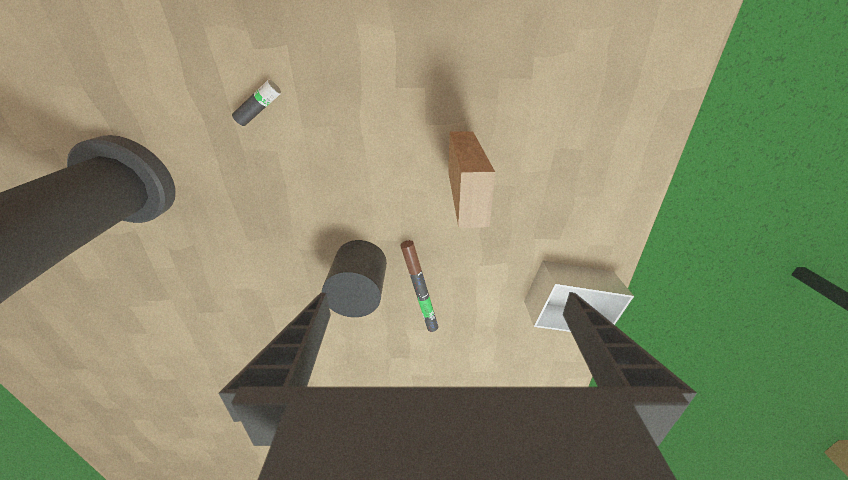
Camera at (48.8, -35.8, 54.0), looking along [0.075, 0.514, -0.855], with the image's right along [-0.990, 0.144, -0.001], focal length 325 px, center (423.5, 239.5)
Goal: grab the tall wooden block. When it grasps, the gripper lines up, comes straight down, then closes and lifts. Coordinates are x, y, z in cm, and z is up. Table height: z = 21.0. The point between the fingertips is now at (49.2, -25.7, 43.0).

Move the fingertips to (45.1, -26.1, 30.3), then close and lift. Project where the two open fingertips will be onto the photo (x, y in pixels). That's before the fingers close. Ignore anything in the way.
(420, 180) and (558, 180)

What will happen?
It's held firmly, and lifts cleanly.
